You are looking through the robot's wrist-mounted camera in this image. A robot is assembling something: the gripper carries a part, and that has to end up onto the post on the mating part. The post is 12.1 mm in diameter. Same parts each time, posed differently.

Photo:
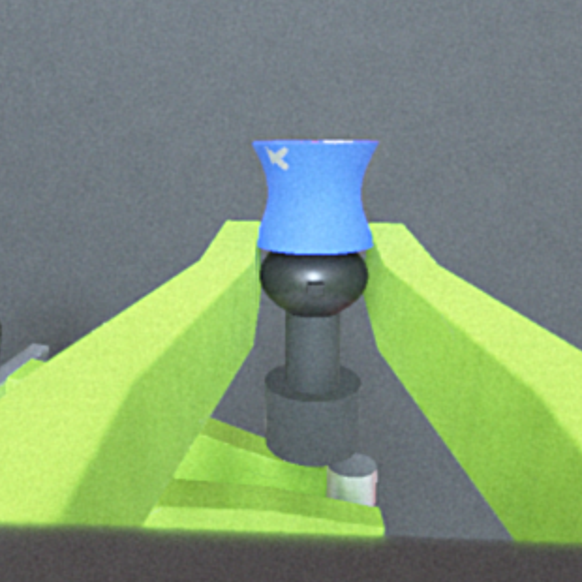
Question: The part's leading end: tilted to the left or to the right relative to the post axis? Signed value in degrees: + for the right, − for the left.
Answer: 1
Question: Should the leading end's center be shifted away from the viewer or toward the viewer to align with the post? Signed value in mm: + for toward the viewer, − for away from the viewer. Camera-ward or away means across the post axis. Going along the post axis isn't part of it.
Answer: -2.0
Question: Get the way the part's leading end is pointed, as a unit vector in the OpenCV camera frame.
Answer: [0.01, 0.98, 0.20]

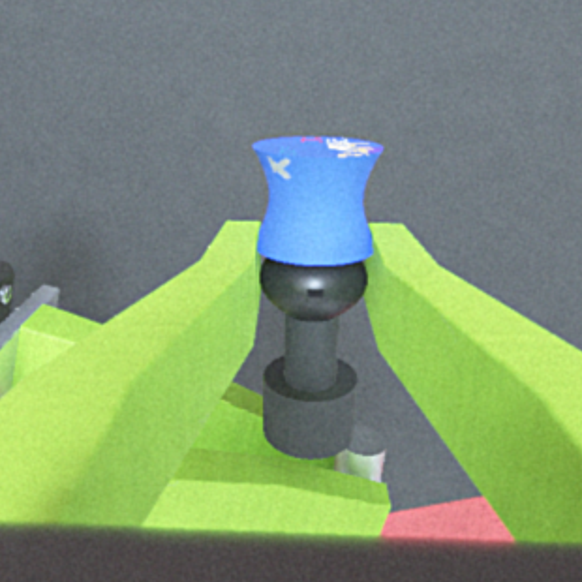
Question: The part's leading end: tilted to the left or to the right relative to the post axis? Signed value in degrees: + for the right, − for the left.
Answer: 5
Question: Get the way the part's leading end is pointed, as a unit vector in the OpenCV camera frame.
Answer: [-0.01, 0.95, 0.32]

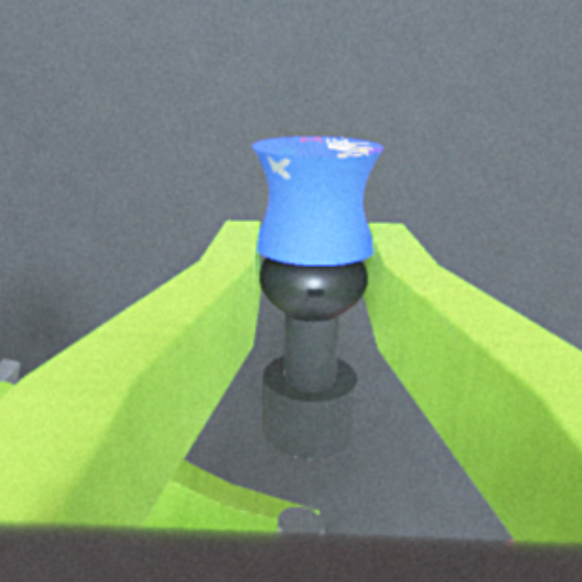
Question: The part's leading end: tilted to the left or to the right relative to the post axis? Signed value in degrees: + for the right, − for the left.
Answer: 5
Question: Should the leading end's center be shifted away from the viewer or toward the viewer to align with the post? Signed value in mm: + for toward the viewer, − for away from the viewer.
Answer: 2.3
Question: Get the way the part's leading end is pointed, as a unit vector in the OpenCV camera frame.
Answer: [-0.01, 0.95, 0.32]

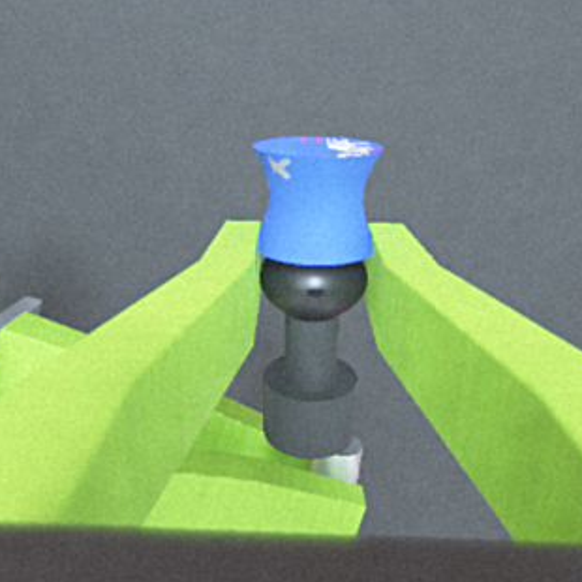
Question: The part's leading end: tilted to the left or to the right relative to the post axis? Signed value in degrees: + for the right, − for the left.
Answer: 5
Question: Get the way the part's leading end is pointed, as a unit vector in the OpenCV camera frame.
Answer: [-0.01, 0.95, 0.32]

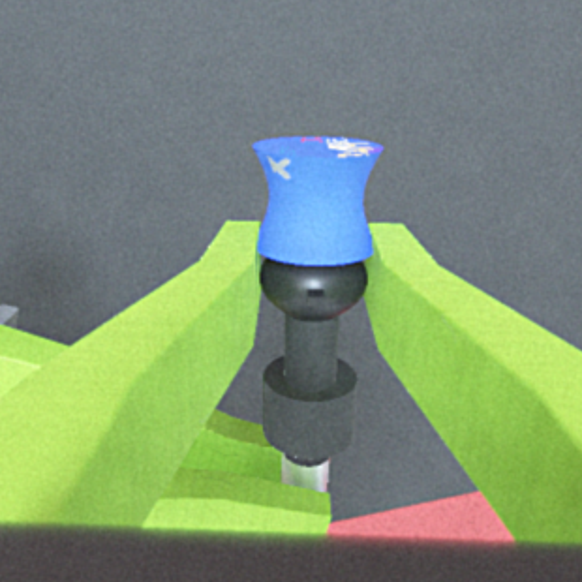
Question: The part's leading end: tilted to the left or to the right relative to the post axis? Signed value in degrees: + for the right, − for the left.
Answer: 3
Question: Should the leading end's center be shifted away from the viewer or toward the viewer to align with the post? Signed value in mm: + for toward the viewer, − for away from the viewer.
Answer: 0.0
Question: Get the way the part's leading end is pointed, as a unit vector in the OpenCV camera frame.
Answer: [-0.01, 0.95, 0.32]

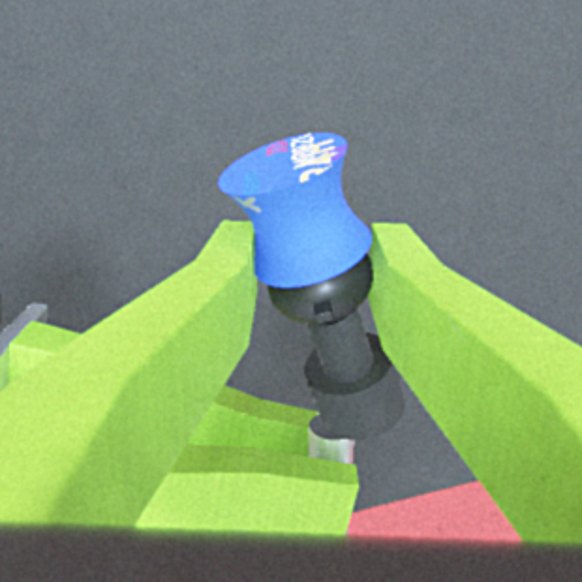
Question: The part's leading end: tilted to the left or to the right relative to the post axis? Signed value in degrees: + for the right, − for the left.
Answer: 16
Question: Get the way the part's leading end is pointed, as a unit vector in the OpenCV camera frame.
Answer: [0.31, 0.83, 0.46]

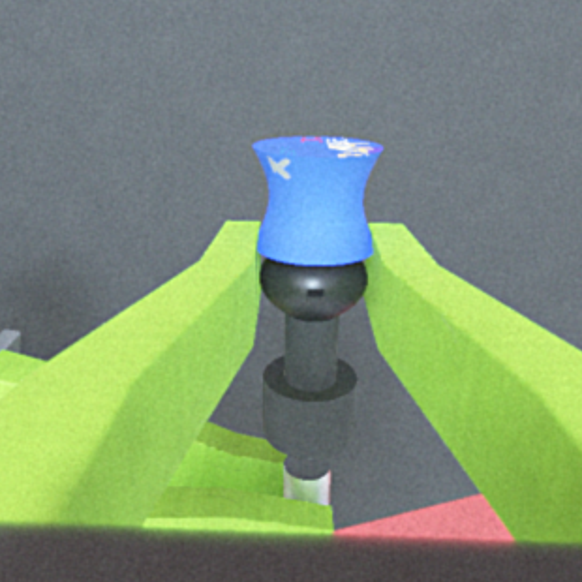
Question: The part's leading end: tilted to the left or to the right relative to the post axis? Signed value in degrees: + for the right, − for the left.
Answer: 0
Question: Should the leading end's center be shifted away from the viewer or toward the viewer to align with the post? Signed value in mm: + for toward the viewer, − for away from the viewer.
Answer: 0.0
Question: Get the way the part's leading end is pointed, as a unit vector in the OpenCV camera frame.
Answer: [-0.01, 0.95, 0.32]

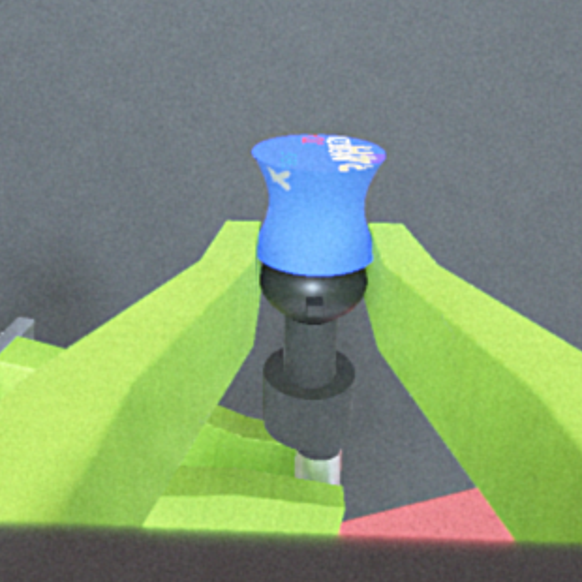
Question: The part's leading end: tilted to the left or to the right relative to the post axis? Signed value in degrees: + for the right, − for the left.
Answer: -1
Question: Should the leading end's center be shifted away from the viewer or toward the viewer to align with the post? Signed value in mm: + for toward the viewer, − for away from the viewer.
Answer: 0.0
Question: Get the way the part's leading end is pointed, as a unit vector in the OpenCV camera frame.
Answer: [-0.01, 0.91, 0.42]
